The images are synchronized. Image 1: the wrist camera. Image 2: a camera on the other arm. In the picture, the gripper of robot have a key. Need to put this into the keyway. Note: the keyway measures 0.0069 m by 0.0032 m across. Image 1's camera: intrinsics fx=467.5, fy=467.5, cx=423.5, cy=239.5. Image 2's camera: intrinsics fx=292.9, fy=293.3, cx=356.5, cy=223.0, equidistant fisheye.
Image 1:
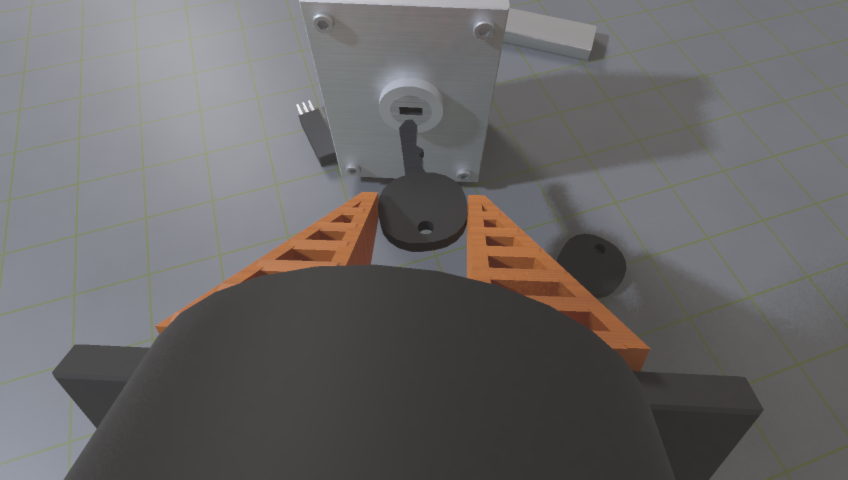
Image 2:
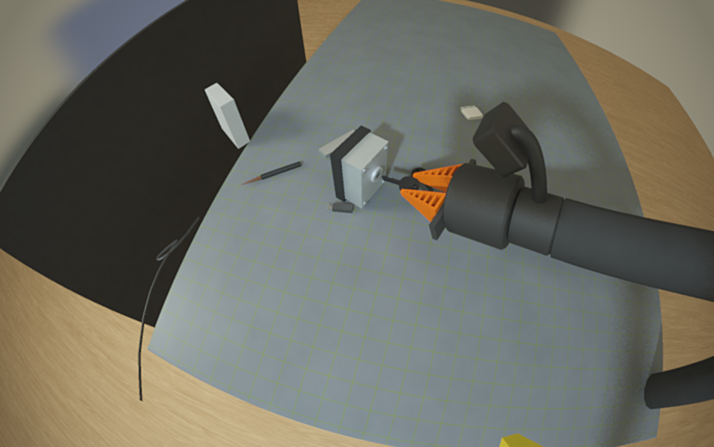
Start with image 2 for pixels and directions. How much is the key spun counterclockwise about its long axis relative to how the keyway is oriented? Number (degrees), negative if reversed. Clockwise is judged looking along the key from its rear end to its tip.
2

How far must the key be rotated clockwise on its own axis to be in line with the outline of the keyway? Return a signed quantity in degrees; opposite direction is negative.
2

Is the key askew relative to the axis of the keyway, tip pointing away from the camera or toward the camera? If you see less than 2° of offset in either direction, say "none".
none

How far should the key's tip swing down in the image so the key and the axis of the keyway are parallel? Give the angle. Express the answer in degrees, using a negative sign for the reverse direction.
-12

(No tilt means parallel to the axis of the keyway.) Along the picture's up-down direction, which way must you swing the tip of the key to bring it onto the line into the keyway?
Upward
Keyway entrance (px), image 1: [410, 111]
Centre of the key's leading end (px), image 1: [409, 123]
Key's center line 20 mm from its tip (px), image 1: [417, 173]
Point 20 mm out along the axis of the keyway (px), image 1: [405, 164]
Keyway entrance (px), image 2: [378, 175]
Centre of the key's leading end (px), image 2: [382, 176]
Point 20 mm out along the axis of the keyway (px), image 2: [392, 183]
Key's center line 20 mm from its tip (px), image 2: [398, 181]
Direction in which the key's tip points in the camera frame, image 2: [-0.89, -0.32, 0.32]
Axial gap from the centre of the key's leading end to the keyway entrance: 5.4 mm
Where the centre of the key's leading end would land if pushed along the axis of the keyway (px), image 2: [378, 174]
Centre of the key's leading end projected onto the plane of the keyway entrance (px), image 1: [410, 109]
